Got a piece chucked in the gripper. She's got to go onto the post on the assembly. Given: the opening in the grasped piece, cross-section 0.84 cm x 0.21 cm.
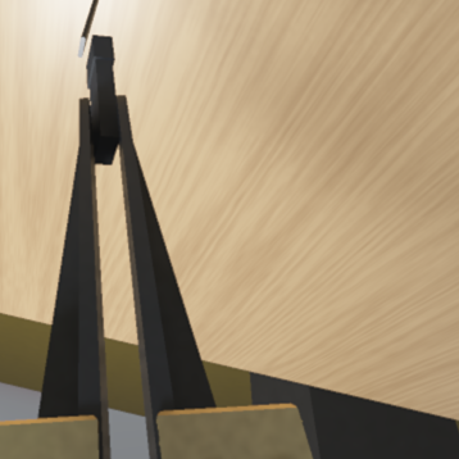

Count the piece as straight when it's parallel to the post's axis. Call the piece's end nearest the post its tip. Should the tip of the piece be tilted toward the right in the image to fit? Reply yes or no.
yes
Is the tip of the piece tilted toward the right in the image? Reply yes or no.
no
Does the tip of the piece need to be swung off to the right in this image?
Yes.
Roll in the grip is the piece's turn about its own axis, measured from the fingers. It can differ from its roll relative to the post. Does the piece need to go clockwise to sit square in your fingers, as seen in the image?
No
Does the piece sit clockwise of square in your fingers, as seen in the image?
Yes
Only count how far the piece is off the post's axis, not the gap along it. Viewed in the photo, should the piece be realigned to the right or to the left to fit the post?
Left
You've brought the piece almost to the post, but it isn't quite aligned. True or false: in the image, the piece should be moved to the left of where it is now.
True
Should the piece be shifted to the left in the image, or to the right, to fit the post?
It should be shifted to the left.
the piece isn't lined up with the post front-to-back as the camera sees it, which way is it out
forward, toward the camera
